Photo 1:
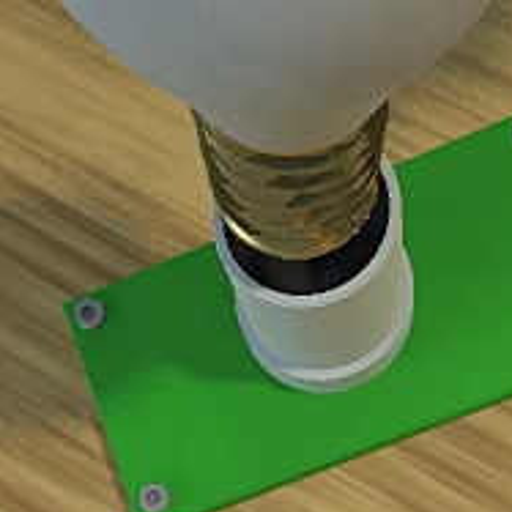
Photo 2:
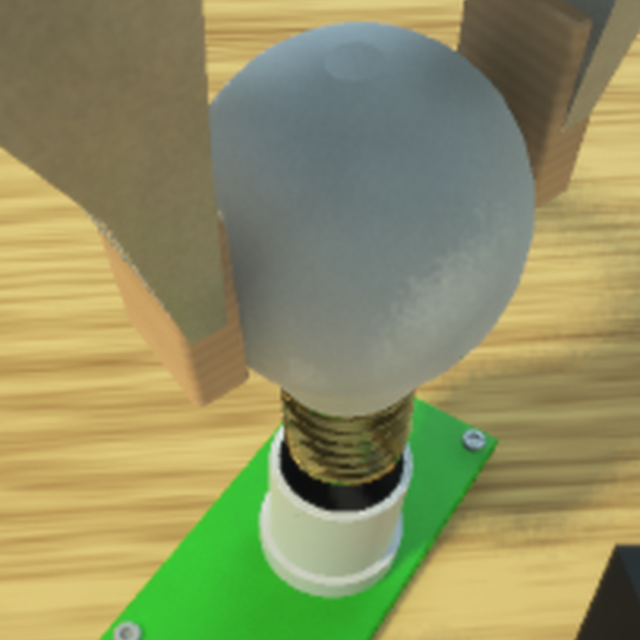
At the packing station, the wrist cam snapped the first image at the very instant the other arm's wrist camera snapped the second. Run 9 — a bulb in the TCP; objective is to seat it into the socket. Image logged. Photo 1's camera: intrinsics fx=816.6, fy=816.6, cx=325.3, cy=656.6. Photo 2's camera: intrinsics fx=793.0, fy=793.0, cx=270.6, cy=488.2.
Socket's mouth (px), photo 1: (305,212)
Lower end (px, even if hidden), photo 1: (294,179)
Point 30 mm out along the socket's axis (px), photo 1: (274,75)
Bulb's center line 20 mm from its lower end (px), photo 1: (289,82)
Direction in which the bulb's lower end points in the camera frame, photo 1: [0.00, 0.03, 1.00]
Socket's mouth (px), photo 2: (341,458)
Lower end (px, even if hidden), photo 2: (346,433)
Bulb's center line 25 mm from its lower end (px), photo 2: (348,359)
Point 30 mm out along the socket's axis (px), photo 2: (355,367)
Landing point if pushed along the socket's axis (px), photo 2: (342,457)
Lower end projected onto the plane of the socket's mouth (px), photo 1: (302,212)

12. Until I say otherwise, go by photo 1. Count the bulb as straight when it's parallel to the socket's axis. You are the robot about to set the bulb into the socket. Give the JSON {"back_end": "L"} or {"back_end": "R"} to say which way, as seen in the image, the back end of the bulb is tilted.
{"back_end": "R"}

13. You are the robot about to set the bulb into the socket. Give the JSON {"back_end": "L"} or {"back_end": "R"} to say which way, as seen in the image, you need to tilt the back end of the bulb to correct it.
{"back_end": "L"}
